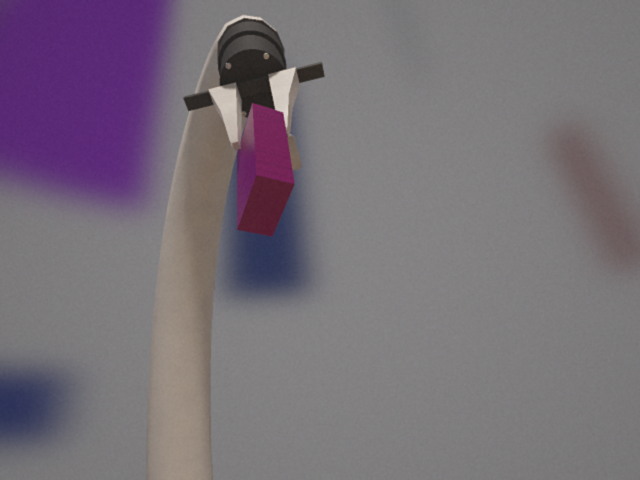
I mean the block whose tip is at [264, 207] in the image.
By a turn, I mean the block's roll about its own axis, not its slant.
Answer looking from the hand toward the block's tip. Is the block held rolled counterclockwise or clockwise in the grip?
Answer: counterclockwise
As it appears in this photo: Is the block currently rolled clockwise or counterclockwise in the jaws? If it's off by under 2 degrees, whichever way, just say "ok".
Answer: clockwise
